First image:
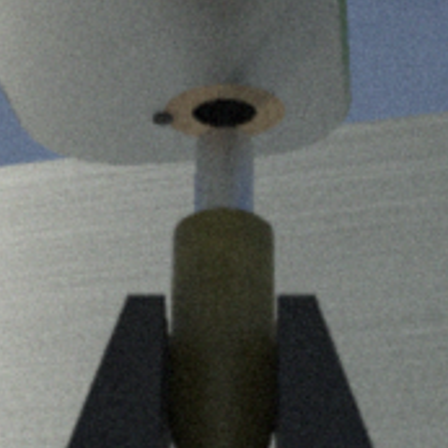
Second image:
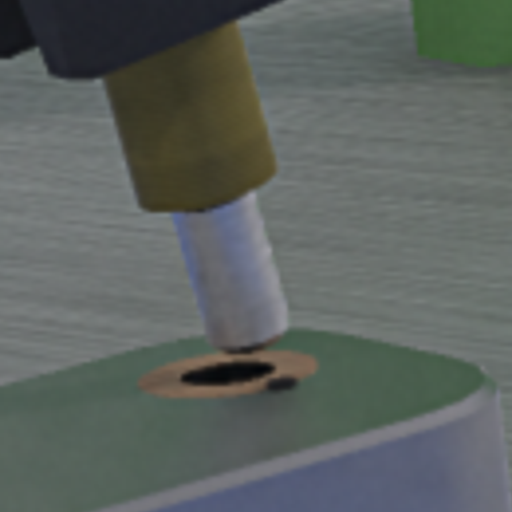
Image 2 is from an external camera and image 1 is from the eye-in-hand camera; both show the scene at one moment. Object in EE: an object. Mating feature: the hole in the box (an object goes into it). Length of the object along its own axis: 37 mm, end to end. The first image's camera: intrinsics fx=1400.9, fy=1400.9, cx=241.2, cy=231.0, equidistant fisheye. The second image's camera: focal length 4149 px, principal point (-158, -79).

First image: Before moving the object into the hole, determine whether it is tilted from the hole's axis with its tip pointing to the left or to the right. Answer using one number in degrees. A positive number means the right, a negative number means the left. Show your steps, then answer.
Tip at (224, 137)
30 mm back along its center line: (222, 425)
If it were straight, that would be at (231, 445)
The difference has a component of 8.9 px to the left
At about 11.57 px/mm, that's 8.9 / 11.57 = 0.8 mm
Its rear end leans asin(0.8 / 30) = 2° that way, so its tip points to the right
=> 2
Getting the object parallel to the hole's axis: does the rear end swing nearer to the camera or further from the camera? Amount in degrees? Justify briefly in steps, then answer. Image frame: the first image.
If it were straight, the object would be seen about 64° from end-on
It's seen about 54° from end-on
Its rear end leans 64 - 54 = 10° nearer to the camera, so its tip points further from the camera
=> 10° further
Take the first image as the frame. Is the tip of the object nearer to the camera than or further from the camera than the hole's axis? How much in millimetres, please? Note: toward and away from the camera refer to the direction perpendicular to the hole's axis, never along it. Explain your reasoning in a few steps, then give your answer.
The first image: tip at (224, 137), hole at (224, 112)
The second image: tip at (252, 342), hole at (227, 374)
Let g be the gap along the axis, d the offset away from the first image's camera, and s the offset to the right in the first image
s ≈ 0.0 mm
In the first image it looks 2.4 mm out along the axis: 0.89 g + 0.45 d = 2.4
In the second image it looks 1.8 mm across the axis (right is positive): 0.88 d - 0.47 s = 1.8
Solving: g = 1.7 mm, d = 2.0 mm
=> 2.0 mm further
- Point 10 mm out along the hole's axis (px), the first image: (226, 209)
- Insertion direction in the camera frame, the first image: [-0.03, -0.93, 0.37]
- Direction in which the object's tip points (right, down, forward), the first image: [0.00, -0.85, 0.53]
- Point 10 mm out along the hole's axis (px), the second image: (208, 222)
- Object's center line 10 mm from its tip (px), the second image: (211, 199)
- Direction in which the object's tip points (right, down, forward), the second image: [0.28, 0.94, 0.21]
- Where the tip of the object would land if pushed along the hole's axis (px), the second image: (255, 367)
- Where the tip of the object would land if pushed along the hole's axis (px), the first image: (224, 122)
